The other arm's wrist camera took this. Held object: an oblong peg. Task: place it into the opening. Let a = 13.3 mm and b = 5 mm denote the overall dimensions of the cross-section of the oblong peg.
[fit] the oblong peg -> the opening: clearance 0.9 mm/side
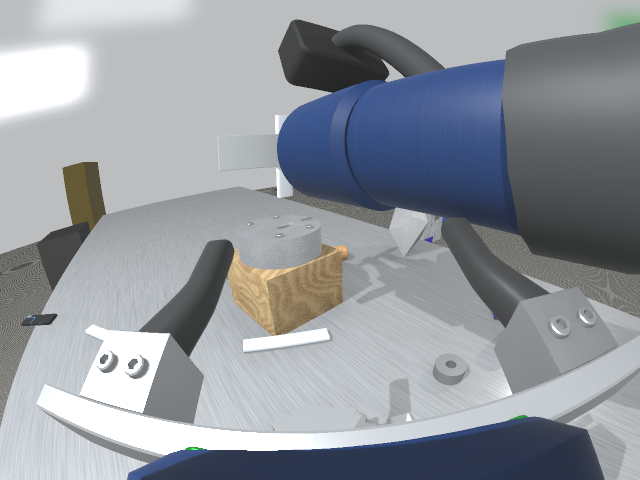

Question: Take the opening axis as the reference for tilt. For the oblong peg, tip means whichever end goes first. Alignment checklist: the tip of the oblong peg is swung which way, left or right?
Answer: left

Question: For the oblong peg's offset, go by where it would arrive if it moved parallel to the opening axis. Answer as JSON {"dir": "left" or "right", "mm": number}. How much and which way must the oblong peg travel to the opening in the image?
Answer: {"dir": "left", "mm": 1}

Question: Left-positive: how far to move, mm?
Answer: 1 mm

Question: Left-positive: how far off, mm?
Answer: -1 mm

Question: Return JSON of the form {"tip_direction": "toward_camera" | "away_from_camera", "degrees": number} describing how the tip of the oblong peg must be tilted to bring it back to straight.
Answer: {"tip_direction": "toward_camera", "degrees": 6}
